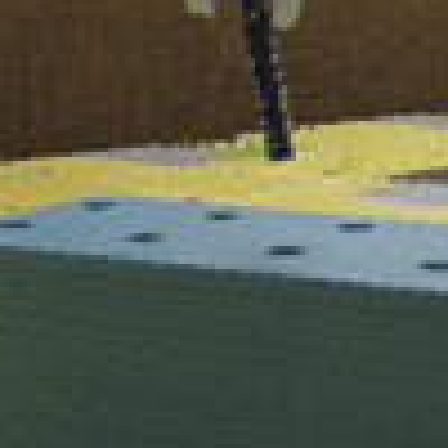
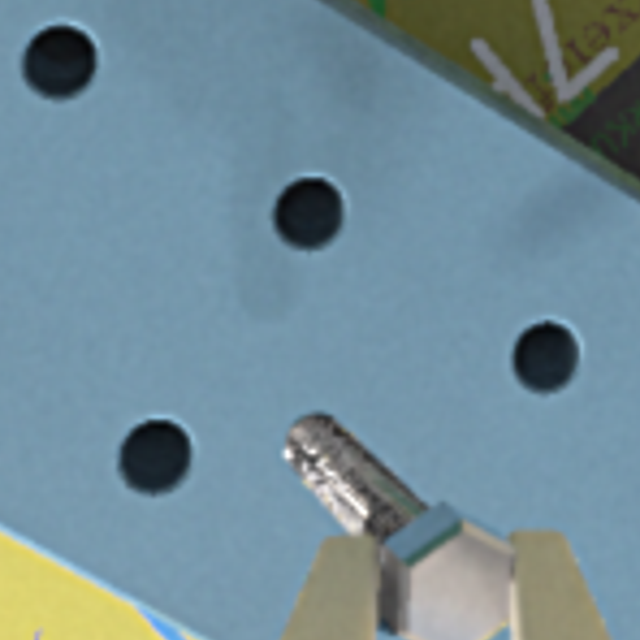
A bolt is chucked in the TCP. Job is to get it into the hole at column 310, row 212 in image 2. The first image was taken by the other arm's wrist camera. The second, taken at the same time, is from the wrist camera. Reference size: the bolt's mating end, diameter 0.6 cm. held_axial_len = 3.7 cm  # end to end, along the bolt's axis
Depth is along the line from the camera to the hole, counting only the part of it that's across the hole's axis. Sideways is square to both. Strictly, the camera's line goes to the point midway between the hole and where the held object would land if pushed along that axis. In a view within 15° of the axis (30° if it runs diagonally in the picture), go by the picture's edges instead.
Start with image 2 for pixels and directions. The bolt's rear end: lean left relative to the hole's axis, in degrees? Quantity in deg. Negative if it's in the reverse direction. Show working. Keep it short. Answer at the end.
Leading end at (313, 442)
30 mm back along its center line: (427, 559)
If it were straight, that would be at (357, 573)
The difference has a component of 69.5 px right
At about 13.11 px/mm, that's 69.5 / 13.11 = 5.3 mm
Its rear end leans asin(5.3 / 30) = 10° that way, so its leading end points left
So: -10
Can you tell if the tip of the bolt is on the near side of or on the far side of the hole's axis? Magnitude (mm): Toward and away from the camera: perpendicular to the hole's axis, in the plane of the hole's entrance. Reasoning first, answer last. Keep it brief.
Image 2: leading end at (313, 442), hole at (310, 212)
Image 1: leading end at (282, 160), hole at (284, 251)
Let g be the gap along the axis, d the offset away from image 2's camera, and s the offset to the right in image 2
s ≈ -8.0 mm
In image 2 it looks 18.7 mm out along the axis: 0.24 g + 0.97 d + 0.08 s = 18.7
In image 1 it looks 16.6 mm out along the axis: 0.98 g + 0.17 d - 0.08 s = 16.6
Solving: g = 13.4 mm, d = 16.6 mm
So: 16.6 mm to the far side
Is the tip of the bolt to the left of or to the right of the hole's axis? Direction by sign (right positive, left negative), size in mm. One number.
-8.0
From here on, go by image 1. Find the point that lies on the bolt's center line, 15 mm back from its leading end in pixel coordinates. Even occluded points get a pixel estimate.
(267, 79)
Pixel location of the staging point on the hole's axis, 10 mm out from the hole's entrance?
(284, 194)
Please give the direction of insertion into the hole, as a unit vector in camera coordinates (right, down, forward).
[0.00, 0.98, 0.21]
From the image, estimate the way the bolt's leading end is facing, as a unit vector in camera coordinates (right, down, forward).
[0.18, 0.95, 0.24]
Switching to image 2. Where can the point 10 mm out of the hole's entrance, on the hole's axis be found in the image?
(322, 235)
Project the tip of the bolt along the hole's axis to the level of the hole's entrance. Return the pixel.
(298, 397)
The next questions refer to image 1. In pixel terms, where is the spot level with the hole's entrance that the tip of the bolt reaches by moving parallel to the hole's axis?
(283, 232)
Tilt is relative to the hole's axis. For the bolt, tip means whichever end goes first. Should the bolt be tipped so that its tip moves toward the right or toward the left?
Its tip should move toward the left.
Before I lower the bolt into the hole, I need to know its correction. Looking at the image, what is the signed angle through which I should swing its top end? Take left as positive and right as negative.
-11°
